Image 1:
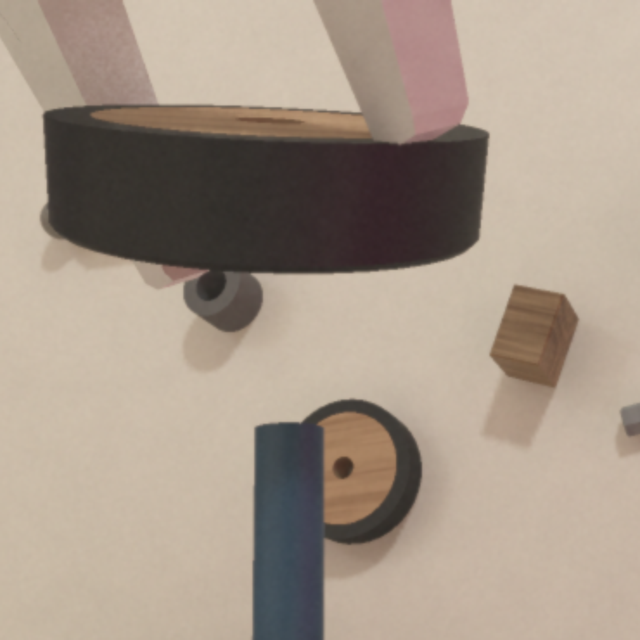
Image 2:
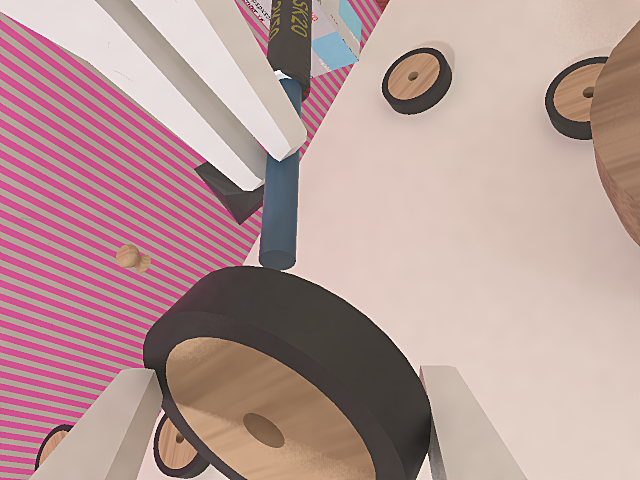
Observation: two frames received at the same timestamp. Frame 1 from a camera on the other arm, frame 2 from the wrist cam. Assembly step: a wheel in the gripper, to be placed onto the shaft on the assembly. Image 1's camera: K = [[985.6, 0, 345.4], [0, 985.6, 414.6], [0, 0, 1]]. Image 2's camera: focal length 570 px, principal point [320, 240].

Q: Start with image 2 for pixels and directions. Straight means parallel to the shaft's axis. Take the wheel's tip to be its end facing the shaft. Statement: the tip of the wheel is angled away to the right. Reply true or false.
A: true
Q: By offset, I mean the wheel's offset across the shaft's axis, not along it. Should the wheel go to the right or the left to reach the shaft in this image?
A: The left
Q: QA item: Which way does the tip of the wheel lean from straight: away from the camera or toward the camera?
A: The tip leans 14° away from the camera.
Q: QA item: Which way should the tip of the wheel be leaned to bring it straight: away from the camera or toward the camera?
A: The tip should be leaned 14° toward the camera.
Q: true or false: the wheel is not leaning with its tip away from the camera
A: false
